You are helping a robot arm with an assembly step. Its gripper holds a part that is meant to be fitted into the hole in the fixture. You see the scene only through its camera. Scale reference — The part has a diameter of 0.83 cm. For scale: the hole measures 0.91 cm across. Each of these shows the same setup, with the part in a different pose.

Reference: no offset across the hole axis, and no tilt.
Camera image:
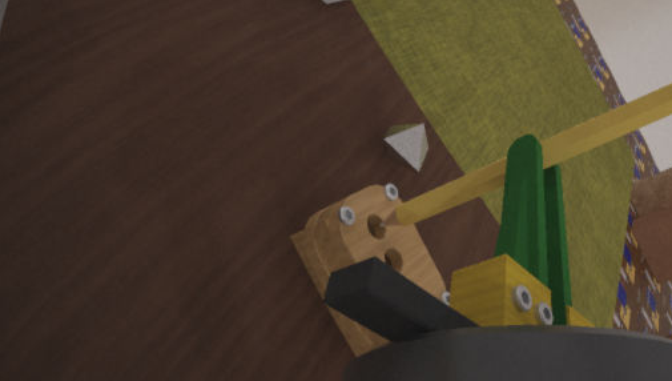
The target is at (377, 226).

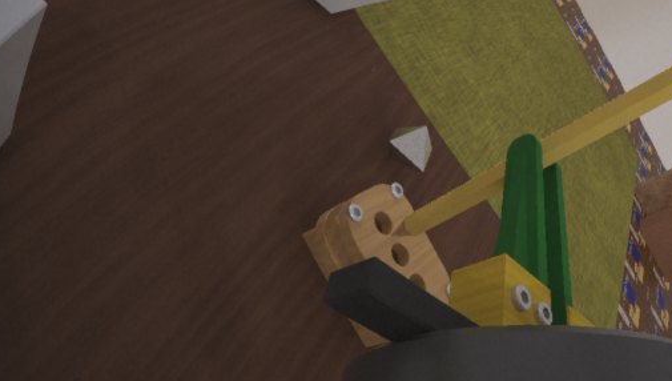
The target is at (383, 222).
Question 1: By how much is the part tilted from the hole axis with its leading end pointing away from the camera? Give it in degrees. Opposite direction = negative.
1.6
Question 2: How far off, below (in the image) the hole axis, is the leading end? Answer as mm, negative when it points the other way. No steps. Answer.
6
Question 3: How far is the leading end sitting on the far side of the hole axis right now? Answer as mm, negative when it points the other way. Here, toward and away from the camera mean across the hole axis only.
-8

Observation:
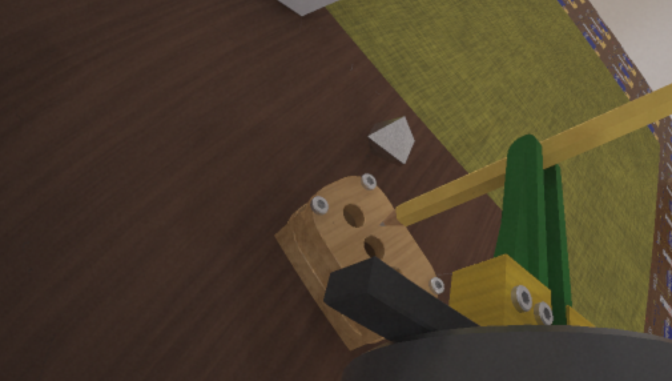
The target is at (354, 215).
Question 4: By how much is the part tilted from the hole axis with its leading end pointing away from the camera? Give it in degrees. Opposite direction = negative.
-2.5
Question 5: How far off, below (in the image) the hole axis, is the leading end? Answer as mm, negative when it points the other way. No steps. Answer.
8
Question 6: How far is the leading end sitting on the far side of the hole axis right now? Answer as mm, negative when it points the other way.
2

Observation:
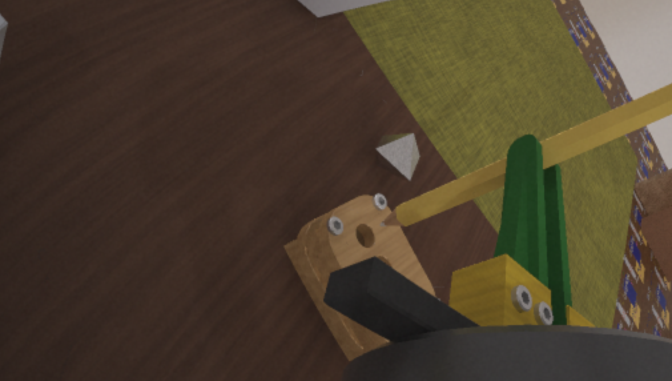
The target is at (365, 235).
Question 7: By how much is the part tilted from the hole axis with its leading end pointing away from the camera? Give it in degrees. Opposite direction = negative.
-1.0
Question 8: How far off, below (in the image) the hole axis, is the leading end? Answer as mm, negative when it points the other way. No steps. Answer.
-1
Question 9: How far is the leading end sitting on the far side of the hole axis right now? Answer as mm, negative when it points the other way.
-2

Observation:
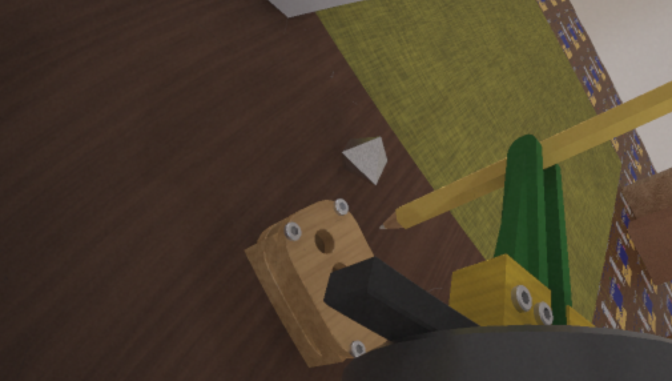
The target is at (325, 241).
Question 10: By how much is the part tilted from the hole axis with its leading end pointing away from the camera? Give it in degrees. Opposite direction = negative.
-0.5
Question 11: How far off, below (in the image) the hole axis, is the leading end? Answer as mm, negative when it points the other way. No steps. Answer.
3
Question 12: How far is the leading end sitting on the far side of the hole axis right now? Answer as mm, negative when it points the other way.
9

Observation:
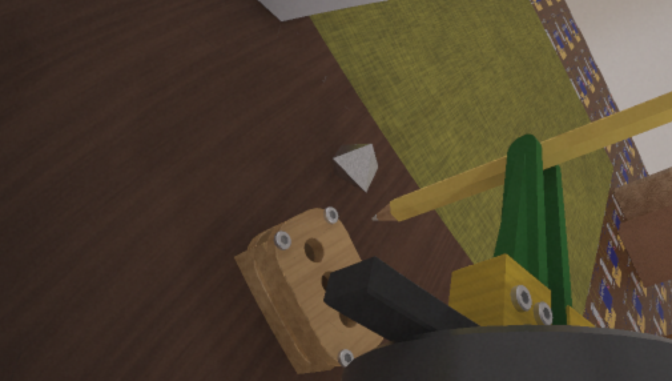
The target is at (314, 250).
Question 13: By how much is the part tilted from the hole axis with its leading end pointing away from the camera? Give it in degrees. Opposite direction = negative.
-1.4
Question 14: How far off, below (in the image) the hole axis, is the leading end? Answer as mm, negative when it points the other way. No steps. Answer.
-2
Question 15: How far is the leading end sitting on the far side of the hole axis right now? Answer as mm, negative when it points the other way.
9

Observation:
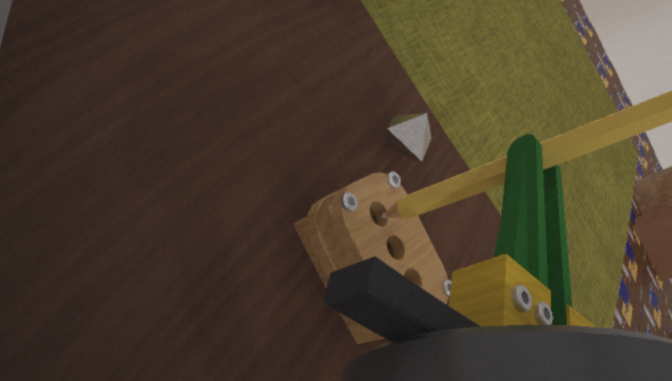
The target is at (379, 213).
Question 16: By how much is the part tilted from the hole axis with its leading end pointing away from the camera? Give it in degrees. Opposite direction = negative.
2.1
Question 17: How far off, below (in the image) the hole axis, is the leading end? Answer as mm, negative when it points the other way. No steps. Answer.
1
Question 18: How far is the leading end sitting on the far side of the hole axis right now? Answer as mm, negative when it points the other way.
0

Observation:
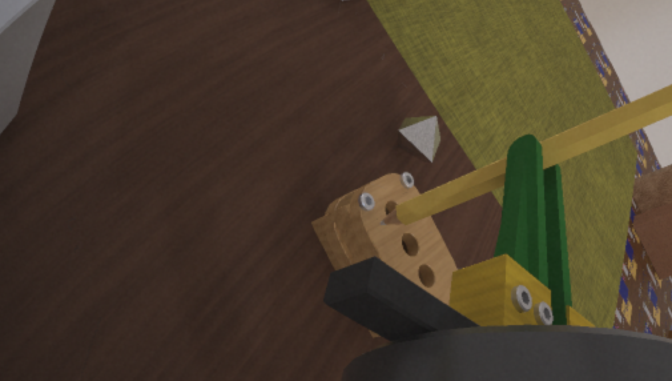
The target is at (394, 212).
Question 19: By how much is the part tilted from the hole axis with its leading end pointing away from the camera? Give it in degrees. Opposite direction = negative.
0.0
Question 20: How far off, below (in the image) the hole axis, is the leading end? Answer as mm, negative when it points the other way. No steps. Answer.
2
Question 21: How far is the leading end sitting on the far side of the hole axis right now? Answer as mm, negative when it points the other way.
-11
